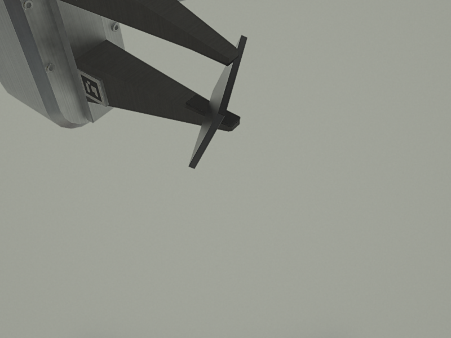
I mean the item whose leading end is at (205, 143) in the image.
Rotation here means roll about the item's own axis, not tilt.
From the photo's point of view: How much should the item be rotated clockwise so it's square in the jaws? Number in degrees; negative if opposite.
-24
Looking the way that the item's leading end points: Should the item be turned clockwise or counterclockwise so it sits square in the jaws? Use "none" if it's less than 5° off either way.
Clockwise
